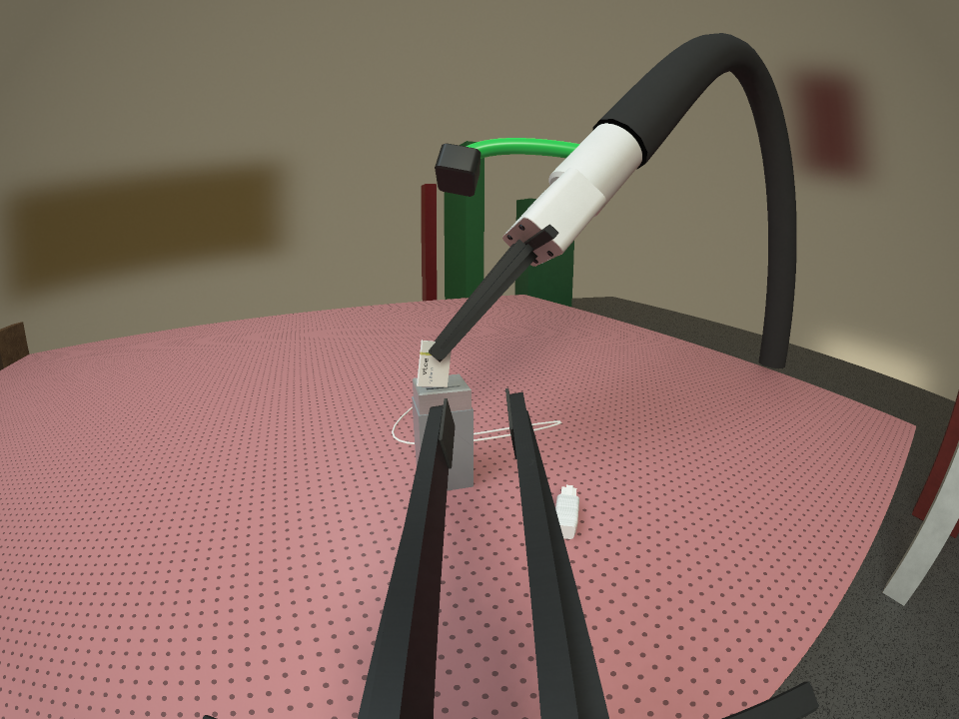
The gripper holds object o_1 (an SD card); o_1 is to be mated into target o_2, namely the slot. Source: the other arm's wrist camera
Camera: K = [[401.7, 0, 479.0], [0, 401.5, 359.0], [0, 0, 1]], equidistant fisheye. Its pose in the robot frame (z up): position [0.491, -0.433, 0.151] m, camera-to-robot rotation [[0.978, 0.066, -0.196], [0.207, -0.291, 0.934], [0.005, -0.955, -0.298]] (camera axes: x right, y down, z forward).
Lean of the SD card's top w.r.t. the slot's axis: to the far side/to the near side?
far side
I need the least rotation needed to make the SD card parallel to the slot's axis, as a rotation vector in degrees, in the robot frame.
[15, -3, 0]
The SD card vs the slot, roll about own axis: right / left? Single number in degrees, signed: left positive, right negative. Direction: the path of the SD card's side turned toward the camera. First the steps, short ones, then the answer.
Across its bottom, its midline runs from [417, 386] to [446, 387]
Matched to the slot, that would run from [415, 385] to [448, 388]
So it's rolled about 19° right
So: -19
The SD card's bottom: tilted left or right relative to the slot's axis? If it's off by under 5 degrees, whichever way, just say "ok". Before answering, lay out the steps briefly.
Bottom at [432, 386]
20 mm back along its center line: [435, 358]
If it were straight, that would be at [431, 359]
The difference has a component of 3.9 px right
At about 1.43 px/mm, that's 3.9 / 1.43 = 2.7 mm
Its top leans asin(2.7 / 20) = 8° that way, so its bottom points left
So: left
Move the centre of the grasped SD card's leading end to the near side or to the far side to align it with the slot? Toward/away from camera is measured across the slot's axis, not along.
far side
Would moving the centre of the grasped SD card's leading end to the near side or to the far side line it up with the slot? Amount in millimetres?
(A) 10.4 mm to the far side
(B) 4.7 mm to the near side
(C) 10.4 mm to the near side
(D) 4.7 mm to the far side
A
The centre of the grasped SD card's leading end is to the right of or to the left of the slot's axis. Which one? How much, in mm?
8.1 mm left
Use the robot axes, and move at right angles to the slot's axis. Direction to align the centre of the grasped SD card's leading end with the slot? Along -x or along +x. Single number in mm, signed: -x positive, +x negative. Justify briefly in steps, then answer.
Move right ≈ 8.1 mm, along [0.95, 0.31, 0.00]
Move to the far side ≈ 10.4 mm, along [-0.31, 0.95, 0.00]
x: 8.1 × 0.95 + 10.4 × -0.31 = 4.5 mm
So: -4.5
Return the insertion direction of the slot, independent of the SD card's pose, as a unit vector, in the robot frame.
[0.00, 0.00, -1.00]
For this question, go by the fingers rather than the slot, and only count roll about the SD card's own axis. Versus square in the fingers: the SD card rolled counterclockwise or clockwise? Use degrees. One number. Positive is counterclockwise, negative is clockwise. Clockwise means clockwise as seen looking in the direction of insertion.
27
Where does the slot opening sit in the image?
[443, 387]
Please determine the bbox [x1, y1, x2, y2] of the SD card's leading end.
[416, 386, 447, 387]
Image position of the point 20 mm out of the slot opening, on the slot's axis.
[442, 361]
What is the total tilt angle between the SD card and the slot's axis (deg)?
15
